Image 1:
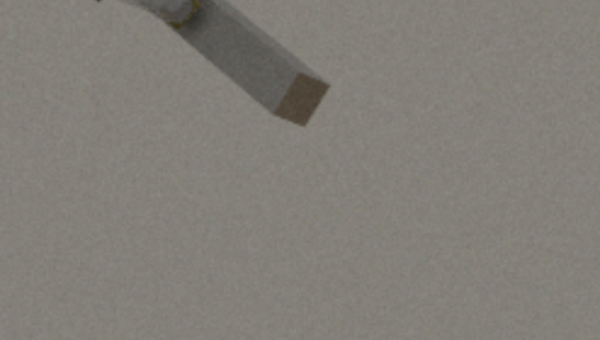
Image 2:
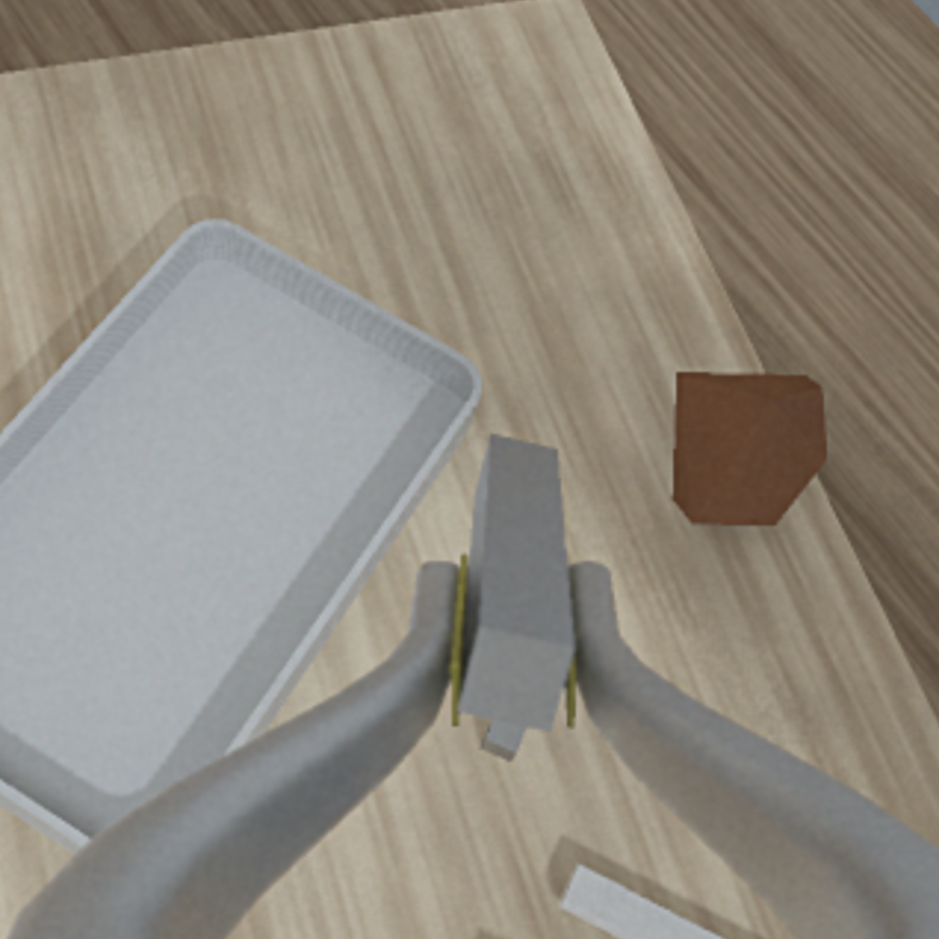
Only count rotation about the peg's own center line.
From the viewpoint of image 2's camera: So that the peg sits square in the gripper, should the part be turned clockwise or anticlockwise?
anticlockwise
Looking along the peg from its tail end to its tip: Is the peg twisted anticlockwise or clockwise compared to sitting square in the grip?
clockwise
